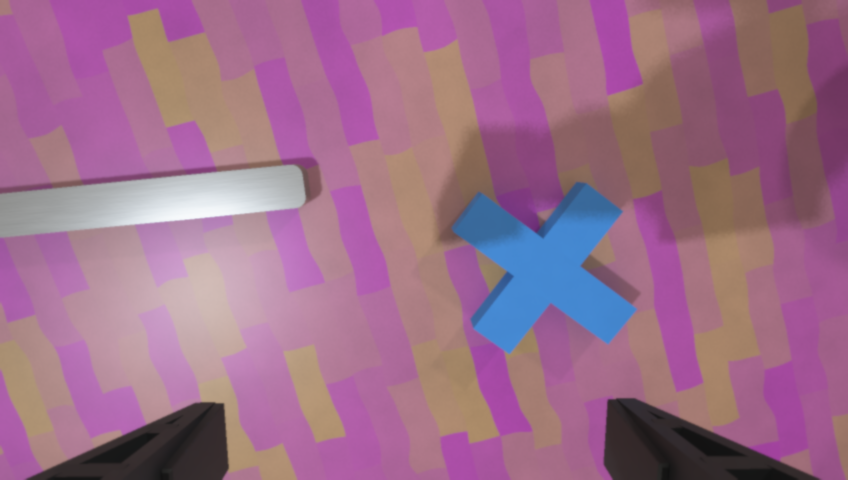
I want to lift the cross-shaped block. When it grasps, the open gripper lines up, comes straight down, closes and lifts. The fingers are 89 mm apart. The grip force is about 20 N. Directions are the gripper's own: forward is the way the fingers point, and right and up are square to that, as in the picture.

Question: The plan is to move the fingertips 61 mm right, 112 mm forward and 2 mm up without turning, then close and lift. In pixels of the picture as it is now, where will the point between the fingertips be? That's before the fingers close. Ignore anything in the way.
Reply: (548, 293)

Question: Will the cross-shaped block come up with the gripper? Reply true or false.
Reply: true

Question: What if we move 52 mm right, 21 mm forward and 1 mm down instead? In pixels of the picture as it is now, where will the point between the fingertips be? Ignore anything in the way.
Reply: (603, 393)

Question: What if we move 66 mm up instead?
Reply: (415, 148)

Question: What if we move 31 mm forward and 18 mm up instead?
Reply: (416, 317)

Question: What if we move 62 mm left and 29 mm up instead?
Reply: (140, 315)
